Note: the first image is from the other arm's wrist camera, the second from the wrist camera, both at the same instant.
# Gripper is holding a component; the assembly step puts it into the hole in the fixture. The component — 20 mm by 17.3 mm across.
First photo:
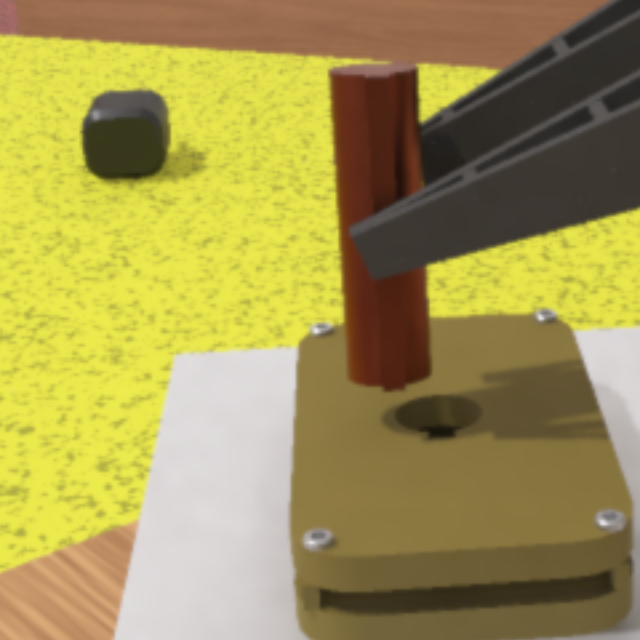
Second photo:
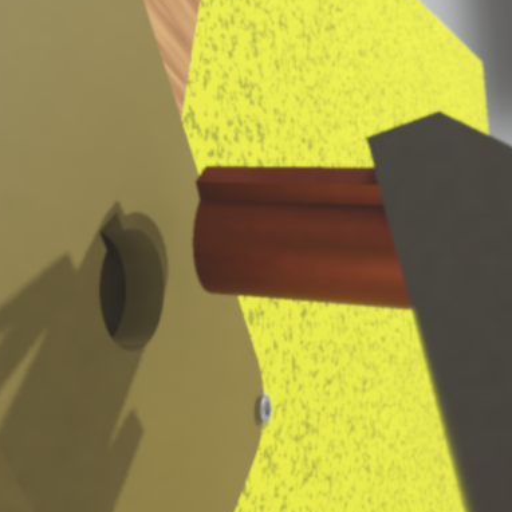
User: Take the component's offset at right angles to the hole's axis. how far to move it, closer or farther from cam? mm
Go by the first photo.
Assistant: farther, 2.7 mm
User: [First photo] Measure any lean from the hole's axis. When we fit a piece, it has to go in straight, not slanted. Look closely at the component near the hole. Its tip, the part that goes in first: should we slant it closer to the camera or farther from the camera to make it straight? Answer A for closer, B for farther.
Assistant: B
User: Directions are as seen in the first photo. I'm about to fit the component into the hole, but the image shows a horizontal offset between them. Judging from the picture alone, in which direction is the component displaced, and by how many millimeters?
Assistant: Left, 9.6 mm.
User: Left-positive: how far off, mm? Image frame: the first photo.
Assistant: 9.6 mm
